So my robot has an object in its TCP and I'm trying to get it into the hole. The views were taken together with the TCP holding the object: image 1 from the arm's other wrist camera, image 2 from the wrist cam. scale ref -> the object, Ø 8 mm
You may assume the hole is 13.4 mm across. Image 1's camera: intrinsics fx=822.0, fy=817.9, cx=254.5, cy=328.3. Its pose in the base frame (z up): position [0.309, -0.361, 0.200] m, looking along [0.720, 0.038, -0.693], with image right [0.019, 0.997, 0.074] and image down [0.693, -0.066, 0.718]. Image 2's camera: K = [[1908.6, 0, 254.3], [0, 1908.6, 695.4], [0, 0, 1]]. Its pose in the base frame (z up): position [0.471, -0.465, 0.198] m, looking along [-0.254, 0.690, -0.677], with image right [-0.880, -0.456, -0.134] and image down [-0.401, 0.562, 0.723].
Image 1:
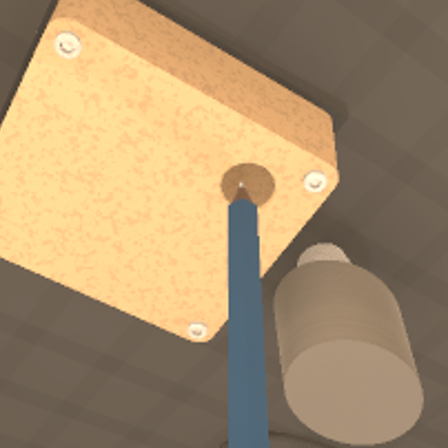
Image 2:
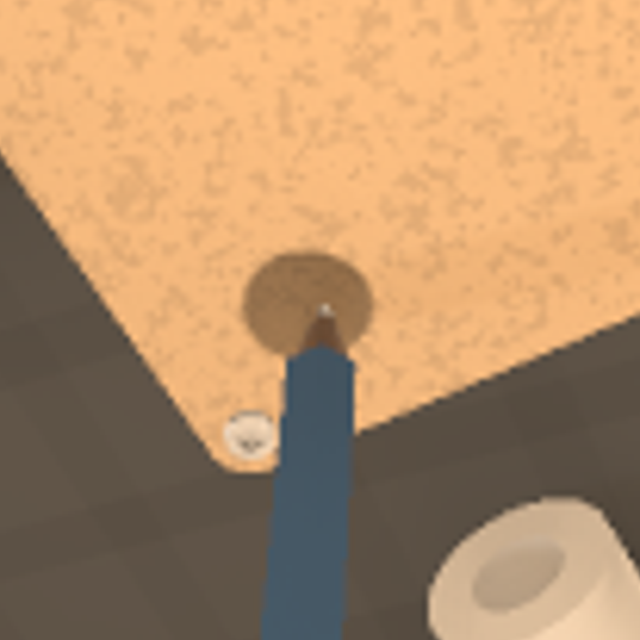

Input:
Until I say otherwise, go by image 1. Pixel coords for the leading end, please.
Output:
(241, 183)
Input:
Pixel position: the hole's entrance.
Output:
(247, 187)
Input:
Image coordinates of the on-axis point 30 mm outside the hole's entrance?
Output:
(245, 262)
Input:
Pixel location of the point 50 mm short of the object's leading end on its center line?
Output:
(245, 318)
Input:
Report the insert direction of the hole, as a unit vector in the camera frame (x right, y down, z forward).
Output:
[0.01, -0.68, 0.73]
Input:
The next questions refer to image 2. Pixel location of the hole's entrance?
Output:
(307, 310)
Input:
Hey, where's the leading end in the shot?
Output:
(325, 306)
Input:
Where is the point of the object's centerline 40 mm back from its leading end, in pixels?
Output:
(307, 562)
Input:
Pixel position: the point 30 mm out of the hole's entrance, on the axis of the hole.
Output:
(298, 487)
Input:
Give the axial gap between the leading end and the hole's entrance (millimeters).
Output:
0.2 mm
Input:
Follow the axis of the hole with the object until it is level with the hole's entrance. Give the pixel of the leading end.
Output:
(325, 305)
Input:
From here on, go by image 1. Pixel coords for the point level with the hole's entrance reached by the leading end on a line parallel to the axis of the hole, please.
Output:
(241, 182)
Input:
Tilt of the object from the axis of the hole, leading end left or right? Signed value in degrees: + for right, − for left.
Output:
-2
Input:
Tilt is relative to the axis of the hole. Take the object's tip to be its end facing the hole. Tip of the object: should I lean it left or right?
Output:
Right.
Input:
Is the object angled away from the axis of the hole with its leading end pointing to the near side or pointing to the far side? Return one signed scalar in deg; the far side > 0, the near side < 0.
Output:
0
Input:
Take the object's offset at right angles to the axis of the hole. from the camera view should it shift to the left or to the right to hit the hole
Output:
to the right
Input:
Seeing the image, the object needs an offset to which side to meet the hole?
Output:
The right
